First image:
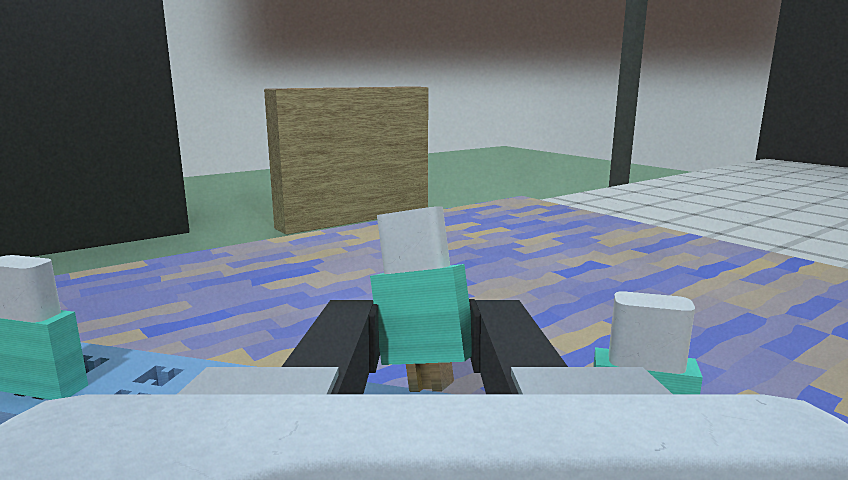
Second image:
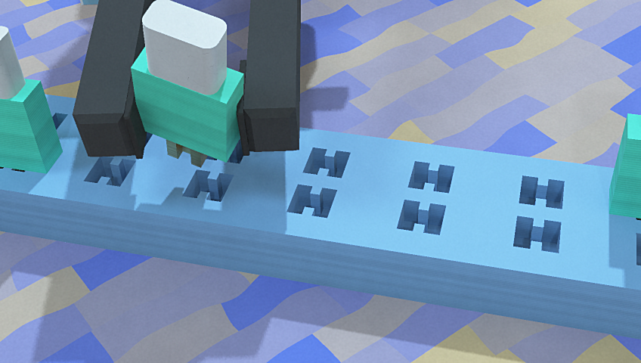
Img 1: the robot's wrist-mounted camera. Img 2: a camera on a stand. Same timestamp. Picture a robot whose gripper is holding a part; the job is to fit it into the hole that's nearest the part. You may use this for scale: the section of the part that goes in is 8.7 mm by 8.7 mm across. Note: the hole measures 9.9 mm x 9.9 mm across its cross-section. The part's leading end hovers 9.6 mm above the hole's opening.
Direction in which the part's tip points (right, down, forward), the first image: [0.13, 0.99, 0.01]

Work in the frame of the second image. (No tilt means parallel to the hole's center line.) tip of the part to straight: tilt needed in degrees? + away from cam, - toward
-17°
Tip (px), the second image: [192, 148]
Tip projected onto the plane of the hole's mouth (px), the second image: [197, 178]

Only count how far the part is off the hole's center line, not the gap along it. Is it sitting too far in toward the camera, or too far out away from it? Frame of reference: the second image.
Too far out away from it
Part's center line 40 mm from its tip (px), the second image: [185, 37]
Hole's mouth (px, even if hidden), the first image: [420, 414]
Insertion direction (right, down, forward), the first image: [0.00, 0.96, 0.28]
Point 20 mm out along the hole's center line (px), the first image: [420, 344]

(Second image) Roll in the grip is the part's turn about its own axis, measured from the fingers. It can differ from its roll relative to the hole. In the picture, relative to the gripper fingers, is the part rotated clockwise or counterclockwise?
It's rotated clockwise.

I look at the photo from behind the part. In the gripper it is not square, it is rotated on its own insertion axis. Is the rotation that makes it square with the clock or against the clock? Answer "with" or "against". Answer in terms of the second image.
against
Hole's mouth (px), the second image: [208, 185]
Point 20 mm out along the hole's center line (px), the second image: [197, 120]

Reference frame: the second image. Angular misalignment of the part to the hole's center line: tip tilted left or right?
Left
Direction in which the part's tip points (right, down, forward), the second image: [-0.09, 0.53, 0.85]

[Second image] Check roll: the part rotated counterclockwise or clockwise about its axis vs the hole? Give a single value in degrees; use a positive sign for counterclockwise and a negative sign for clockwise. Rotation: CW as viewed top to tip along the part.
-7

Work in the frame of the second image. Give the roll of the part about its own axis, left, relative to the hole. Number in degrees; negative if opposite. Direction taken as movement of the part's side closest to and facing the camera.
+7
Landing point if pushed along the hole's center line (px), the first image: [431, 420]
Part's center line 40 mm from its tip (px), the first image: [411, 227]
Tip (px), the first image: [432, 387]

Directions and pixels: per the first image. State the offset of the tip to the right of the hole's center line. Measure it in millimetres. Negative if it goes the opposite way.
+3
